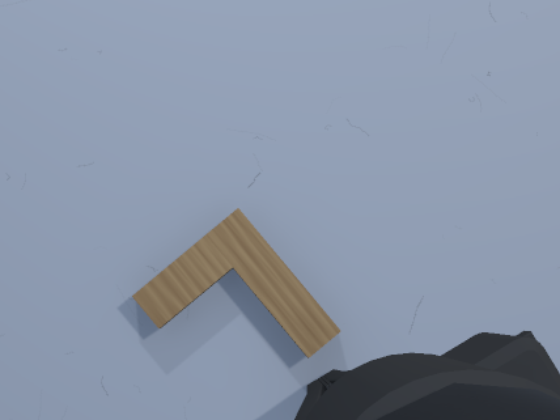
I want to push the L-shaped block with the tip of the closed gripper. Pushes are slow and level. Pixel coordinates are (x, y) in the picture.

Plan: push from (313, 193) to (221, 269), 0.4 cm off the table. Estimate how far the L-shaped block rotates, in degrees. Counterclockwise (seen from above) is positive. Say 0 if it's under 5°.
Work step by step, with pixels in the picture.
In the picture, it goes mostly left.
The center of mass is at (239, 282).
The push's line passes above the center of mass.
Pushing left, above the center of mass, turns it counterclockwise.
Answer: 21
